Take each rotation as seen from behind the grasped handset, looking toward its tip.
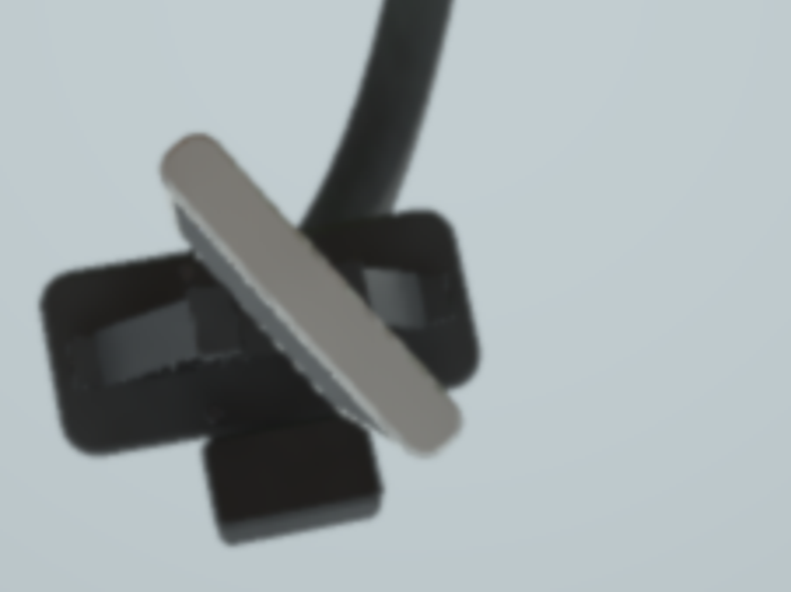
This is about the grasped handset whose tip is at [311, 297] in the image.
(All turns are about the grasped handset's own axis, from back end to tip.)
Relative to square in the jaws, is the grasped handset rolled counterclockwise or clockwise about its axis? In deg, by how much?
Clockwise, 31°
